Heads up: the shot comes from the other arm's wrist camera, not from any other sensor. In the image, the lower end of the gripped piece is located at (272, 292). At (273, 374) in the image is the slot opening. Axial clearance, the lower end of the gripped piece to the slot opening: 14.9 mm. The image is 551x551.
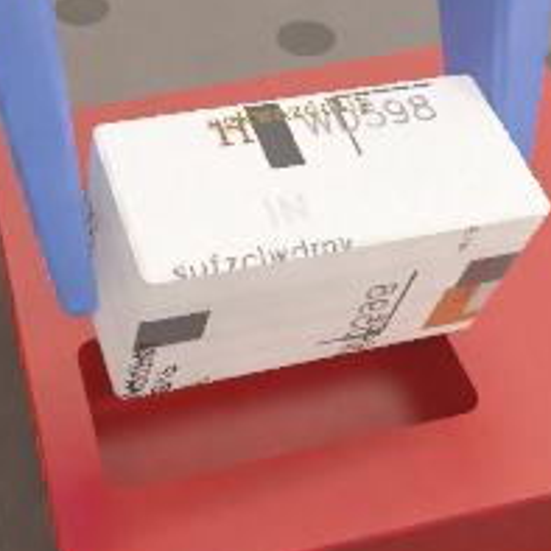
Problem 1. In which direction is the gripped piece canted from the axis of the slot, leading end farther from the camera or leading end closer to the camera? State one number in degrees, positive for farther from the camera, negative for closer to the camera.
5
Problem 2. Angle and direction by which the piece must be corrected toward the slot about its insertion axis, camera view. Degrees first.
4° clockwise
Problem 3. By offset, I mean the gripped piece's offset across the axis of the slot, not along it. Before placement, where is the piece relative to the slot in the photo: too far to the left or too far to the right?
It's too far to the left.
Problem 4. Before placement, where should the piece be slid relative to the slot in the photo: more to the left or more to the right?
It should be slid more to the right.
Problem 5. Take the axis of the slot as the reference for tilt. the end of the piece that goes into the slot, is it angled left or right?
left
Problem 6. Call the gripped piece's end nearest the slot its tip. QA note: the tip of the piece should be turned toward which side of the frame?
Right
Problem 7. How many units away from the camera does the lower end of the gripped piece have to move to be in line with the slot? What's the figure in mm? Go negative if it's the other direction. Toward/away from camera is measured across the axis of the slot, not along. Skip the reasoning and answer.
-2.4
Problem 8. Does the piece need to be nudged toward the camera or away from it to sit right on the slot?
Toward it
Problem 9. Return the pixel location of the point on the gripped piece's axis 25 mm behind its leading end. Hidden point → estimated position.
(321, 174)
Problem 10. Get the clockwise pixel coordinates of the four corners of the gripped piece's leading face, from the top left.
(77, 259), (402, 203), (466, 325), (120, 397)
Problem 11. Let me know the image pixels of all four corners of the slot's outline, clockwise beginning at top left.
(73, 342), (413, 273), (486, 409), (109, 493)
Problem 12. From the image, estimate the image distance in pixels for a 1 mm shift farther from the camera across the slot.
5.9
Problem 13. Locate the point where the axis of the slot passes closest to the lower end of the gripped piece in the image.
(279, 307)
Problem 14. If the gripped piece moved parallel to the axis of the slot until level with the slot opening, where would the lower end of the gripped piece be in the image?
(266, 360)
